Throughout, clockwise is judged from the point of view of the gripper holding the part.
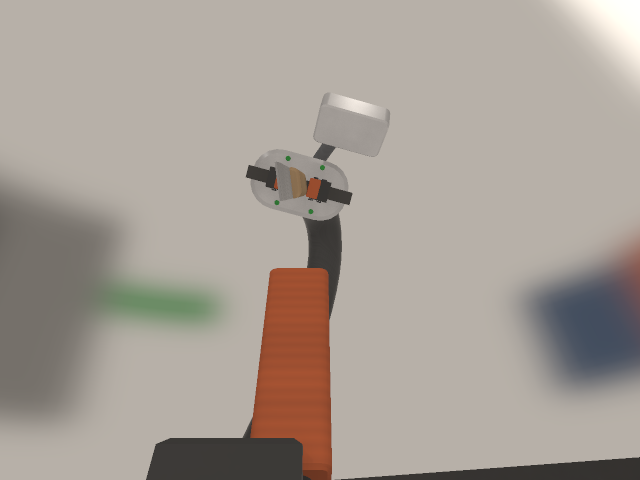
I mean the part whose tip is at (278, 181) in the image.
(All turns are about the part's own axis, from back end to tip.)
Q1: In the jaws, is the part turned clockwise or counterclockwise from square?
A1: Clockwise
